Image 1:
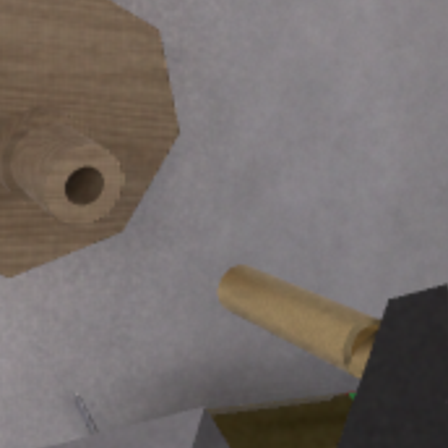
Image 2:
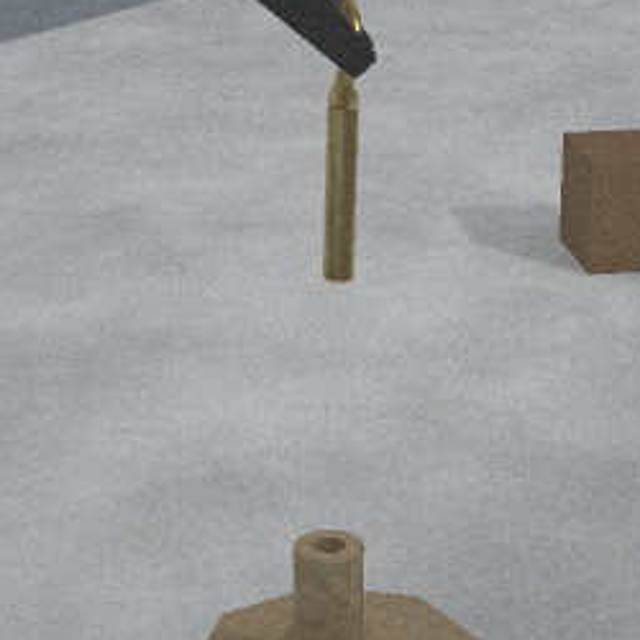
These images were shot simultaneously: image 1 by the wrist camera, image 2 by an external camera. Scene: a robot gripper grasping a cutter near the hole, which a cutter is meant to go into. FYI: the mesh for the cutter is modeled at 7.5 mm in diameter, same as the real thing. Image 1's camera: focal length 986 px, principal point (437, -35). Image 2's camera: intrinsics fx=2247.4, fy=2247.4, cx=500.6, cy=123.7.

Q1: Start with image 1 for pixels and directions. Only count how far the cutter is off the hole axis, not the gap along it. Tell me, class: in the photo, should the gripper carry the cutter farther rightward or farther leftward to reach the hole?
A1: It should carry it farther leftward.
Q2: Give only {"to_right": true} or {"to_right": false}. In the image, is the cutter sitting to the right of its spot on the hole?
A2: {"to_right": true}
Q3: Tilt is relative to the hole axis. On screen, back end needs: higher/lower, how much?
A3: Lower, 9°
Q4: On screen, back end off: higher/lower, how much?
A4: Higher, 9°
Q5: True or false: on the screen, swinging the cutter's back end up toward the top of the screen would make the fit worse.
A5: True
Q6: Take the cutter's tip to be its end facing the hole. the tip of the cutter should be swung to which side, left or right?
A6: left
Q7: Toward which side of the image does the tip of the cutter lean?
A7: Right
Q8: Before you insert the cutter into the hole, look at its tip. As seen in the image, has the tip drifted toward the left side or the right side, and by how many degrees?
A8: The right side, 3 degrees
